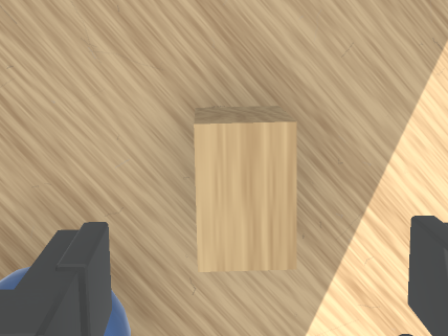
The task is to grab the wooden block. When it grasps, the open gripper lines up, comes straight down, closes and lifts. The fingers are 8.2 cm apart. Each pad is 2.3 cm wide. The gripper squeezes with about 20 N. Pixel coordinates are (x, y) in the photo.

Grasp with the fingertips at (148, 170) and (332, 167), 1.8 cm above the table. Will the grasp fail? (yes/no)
no
